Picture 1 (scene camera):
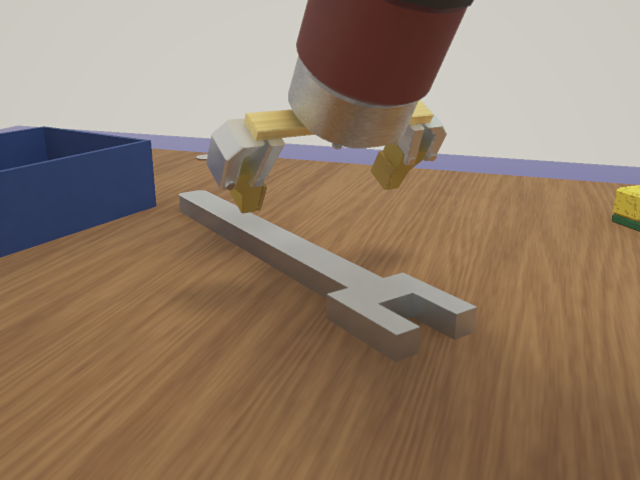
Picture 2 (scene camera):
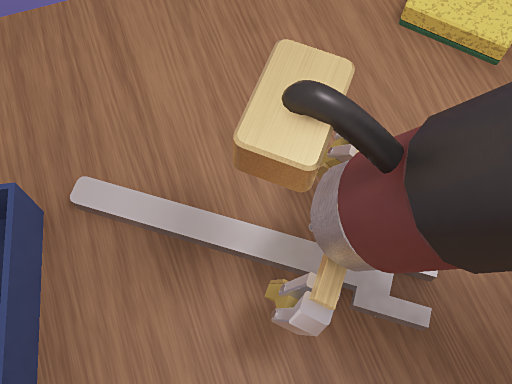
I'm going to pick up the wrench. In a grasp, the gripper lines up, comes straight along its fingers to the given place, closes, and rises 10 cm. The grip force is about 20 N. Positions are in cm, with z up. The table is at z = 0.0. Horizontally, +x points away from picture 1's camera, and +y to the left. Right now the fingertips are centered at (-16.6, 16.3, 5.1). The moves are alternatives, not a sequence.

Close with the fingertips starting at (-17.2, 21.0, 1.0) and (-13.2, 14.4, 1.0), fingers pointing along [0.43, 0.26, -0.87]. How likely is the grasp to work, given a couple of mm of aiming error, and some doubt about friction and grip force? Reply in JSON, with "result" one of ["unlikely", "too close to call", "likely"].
{"result": "likely"}

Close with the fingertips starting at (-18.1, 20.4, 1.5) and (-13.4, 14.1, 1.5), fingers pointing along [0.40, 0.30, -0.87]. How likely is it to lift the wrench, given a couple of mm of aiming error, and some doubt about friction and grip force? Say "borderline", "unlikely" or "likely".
borderline

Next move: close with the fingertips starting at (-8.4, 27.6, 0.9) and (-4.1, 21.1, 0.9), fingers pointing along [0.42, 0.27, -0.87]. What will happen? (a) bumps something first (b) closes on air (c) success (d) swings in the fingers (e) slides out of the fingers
d

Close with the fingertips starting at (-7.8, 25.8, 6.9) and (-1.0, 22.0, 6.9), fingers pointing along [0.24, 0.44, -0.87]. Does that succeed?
No.

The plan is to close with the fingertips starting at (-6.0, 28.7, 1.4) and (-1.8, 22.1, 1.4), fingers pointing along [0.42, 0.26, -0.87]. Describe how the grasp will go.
It swings in the fingers, since they grip too far from its center of mass.

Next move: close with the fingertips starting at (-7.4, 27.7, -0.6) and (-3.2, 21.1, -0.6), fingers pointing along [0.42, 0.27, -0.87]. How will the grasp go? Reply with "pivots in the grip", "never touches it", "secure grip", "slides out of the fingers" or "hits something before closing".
hits something before closing

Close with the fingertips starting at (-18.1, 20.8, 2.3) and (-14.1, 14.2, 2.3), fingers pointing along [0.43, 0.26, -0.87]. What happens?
The fingers miss it, and close on air.

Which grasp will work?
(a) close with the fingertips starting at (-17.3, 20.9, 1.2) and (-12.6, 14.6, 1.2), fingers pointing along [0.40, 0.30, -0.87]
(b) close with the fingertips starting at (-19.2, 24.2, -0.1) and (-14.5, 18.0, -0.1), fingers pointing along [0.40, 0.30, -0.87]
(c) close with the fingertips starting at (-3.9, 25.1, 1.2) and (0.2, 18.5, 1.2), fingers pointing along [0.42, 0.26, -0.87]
(a)
